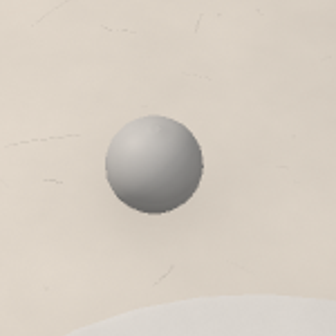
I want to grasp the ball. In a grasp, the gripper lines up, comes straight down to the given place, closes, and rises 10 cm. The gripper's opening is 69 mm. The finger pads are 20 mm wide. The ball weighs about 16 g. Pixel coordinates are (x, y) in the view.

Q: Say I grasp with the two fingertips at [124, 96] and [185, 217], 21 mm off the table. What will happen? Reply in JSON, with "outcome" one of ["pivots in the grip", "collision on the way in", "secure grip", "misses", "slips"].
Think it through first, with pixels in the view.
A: Way in: clear.
The fingers overlap it by 16 mm from their tips.
Width at the pads: 35 mm
Once gripped, the pads press on it about 10° from head-on.
Weight: about 16 g
Center of mass: [154, 164], 1 mm horizontally from the middle of where it's gripped
The pads can hold that.
Answer: {"outcome": "secure grip"}
